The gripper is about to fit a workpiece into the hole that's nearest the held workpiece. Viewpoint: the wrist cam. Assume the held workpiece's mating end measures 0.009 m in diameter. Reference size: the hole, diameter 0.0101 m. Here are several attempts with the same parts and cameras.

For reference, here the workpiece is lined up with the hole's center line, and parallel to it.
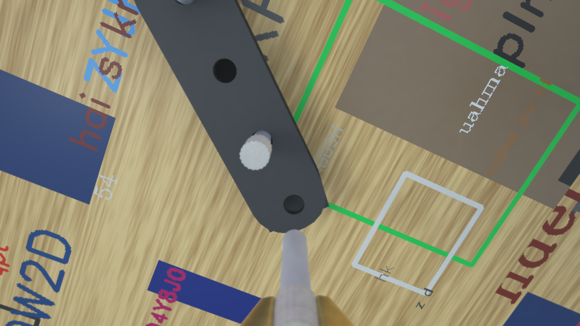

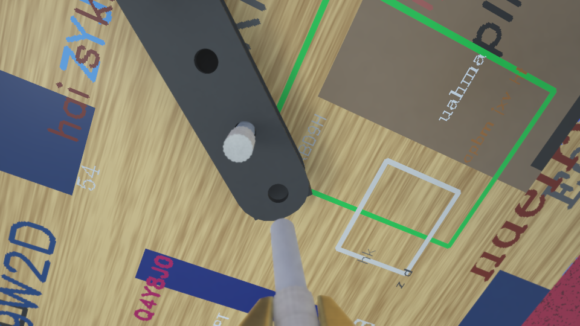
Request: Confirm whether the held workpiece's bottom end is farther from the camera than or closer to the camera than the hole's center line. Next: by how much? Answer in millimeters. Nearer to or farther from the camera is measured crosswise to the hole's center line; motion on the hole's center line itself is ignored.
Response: Closer, 3.5 mm
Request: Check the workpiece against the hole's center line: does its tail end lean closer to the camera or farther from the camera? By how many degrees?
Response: Farther, 5°
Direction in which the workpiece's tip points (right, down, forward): [-0.12, -0.41, 0.91]
